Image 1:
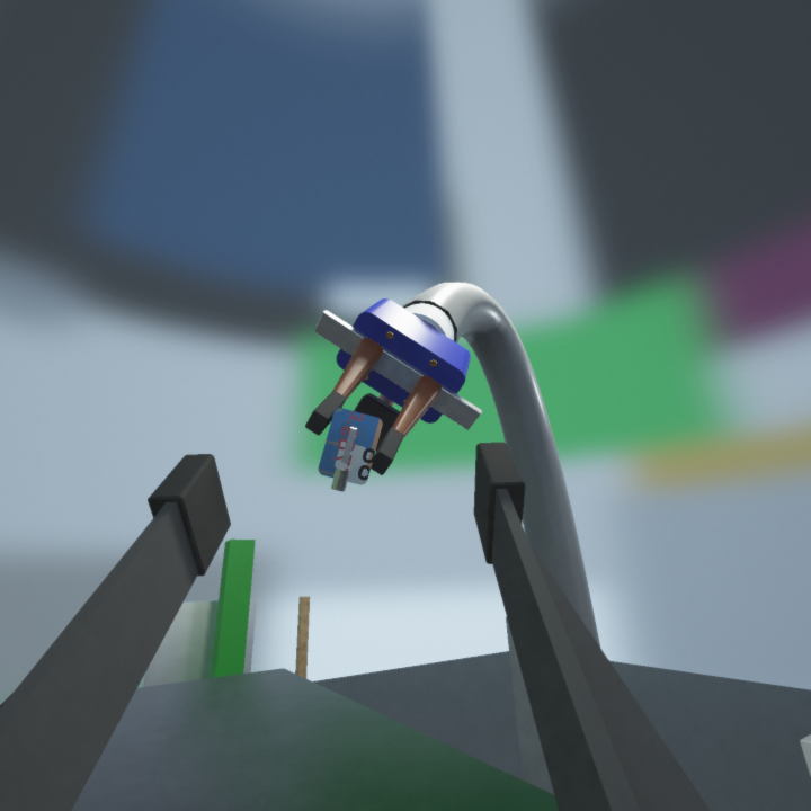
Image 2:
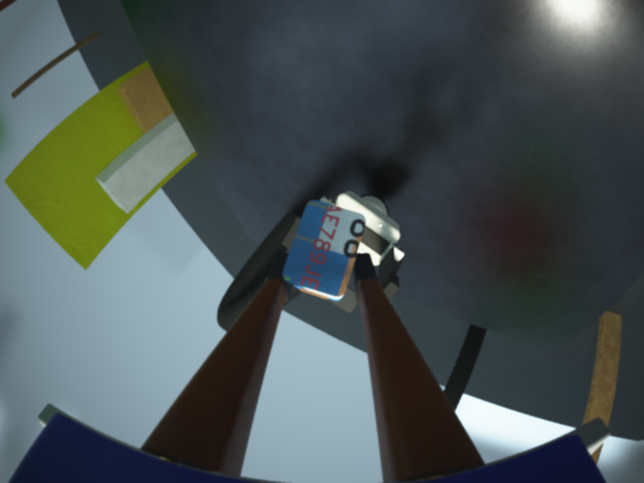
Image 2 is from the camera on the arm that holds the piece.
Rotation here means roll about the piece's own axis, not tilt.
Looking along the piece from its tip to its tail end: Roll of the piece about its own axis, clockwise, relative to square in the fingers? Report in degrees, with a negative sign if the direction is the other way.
-17

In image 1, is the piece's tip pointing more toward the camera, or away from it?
toward

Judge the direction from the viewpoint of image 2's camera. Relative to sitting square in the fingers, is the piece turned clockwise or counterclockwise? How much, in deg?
clockwise, 17°

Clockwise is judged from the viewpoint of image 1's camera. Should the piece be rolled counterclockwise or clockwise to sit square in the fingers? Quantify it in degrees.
clockwise, 17°

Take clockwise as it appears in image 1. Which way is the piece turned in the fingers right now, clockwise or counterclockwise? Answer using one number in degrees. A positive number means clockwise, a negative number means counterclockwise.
-17
